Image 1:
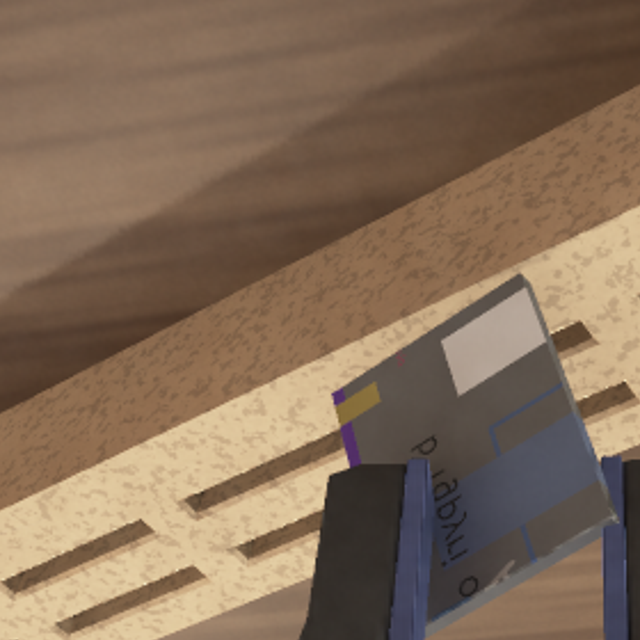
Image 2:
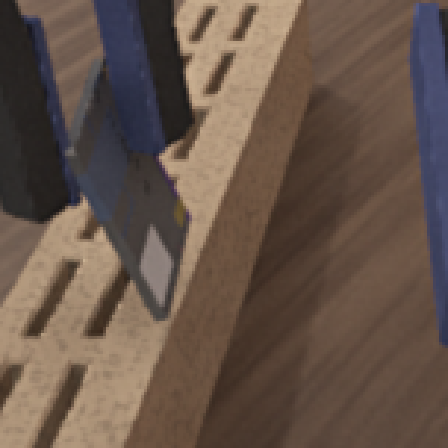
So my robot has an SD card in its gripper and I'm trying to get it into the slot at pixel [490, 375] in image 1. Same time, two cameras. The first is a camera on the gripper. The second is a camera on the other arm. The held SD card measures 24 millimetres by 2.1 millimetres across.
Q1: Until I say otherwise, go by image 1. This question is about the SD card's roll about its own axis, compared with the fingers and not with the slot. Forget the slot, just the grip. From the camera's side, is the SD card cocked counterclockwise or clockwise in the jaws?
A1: counterclockwise

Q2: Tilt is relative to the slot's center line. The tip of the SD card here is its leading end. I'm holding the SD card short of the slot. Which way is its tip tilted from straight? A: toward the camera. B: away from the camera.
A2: A

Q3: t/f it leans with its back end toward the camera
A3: false

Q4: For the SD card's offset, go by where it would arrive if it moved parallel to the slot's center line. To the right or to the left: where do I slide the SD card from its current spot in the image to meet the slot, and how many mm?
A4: To the right, 7 mm

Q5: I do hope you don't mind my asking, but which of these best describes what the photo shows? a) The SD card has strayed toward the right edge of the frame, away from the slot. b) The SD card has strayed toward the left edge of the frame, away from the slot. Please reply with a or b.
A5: b

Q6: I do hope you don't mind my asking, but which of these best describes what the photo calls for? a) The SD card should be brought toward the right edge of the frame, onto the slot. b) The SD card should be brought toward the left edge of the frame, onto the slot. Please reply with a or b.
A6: a

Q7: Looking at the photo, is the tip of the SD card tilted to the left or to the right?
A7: To the left.

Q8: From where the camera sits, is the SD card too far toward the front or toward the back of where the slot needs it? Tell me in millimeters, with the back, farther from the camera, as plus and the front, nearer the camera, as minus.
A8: -7 mm
